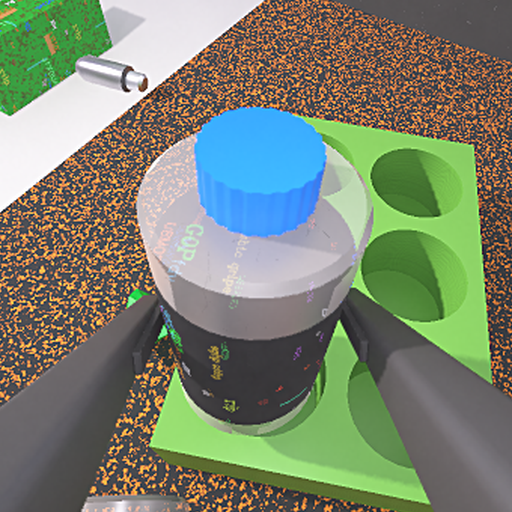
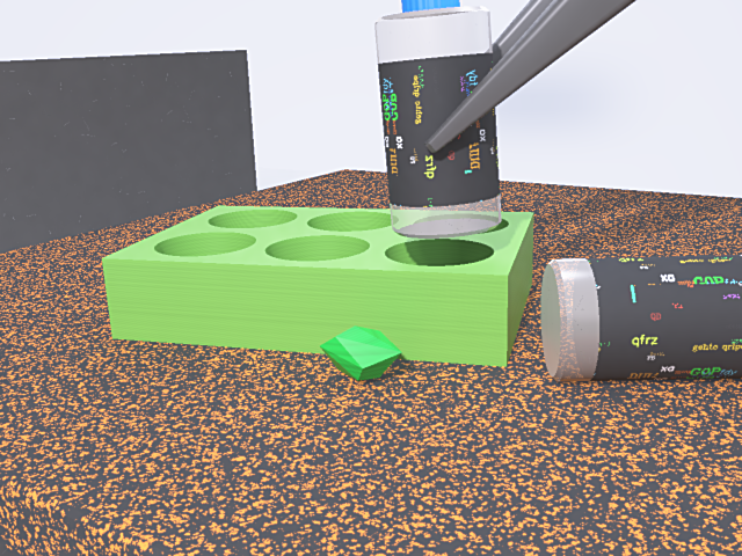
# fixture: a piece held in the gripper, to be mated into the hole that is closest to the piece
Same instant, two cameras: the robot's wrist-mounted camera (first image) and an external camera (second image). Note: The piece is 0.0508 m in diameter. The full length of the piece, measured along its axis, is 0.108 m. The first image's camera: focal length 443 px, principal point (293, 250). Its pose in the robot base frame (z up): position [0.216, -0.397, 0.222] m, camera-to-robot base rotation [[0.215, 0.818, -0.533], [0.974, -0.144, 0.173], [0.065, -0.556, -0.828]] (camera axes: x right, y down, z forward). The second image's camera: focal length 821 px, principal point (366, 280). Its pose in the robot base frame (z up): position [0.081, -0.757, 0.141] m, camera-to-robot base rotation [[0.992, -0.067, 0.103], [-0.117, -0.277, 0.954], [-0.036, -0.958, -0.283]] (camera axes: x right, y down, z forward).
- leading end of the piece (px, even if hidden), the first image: (248, 367)
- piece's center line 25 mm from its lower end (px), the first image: (250, 338)
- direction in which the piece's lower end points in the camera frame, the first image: [-0.10, 0.60, 0.79]
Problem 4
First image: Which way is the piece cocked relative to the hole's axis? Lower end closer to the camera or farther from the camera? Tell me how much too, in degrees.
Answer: 3 degrees closer
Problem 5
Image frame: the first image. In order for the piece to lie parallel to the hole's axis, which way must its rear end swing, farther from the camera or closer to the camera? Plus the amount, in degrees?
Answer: 3 degrees closer
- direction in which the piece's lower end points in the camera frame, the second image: [0.09, 0.97, 0.24]
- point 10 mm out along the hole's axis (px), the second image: (438, 231)
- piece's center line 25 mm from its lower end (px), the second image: (442, 174)
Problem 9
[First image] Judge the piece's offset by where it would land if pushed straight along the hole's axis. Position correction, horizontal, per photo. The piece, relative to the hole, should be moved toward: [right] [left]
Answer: Right
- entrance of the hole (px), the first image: (263, 369)
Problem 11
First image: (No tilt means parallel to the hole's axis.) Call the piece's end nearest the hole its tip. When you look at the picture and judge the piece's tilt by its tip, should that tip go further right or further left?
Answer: The tip should go further right.
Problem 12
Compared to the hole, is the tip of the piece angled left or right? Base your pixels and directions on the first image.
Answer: Left.
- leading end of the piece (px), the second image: (446, 228)
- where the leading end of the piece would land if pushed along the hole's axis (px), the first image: (249, 378)
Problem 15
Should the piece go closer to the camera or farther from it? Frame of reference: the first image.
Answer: Farther
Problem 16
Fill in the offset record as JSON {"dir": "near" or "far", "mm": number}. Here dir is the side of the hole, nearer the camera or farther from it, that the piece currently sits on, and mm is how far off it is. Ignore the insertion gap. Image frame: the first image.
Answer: {"dir": "near", "mm": 3.3}
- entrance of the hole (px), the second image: (439, 251)
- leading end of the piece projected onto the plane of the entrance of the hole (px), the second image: (446, 254)
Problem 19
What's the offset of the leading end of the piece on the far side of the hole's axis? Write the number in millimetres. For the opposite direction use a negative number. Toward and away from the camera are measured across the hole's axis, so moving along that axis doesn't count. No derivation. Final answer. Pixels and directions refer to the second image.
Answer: -5.7
